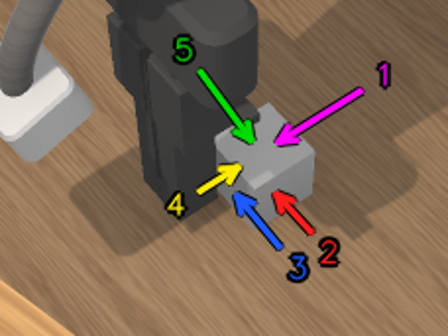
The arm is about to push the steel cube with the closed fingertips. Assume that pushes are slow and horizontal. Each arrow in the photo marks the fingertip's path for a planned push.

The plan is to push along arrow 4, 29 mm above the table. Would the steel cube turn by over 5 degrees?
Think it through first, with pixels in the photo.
The push goes from (199, 191) to (238, 167).
In the photo, it goes mostly right.
The center of mass is at (261, 167). Projected to the push's height, it's at (261, 153).
The push's line passes through the center of mass.
Pushing right, through the center of mass, slides it with almost no turn.
Answer: No
